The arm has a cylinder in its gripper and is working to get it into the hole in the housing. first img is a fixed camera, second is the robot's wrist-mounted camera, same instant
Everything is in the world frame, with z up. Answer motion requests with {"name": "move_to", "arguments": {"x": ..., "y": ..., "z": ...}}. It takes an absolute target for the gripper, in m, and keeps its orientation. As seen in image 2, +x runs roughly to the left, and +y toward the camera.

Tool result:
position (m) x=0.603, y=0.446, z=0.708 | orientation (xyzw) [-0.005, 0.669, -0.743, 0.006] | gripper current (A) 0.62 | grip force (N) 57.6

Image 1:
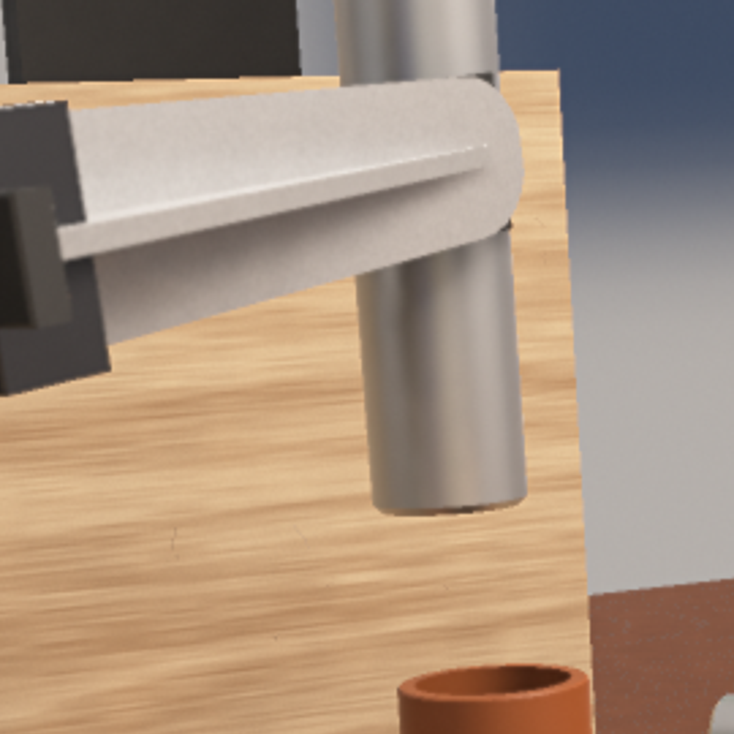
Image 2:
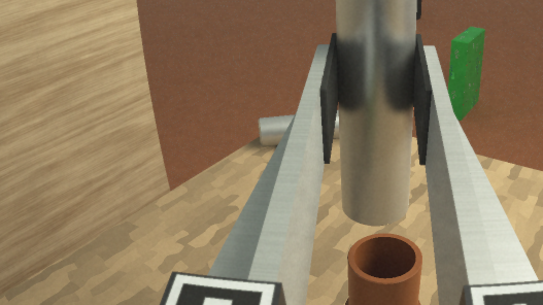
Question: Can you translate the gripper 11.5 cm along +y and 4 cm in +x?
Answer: {"name": "move_to", "arguments": {"x": 0.643, "y": 0.561, "z": 0.708}}
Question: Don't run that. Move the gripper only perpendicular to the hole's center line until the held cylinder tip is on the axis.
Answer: {"name": "move_to", "arguments": {"x": 0.599, "y": 0.443, "z": 0.708}}
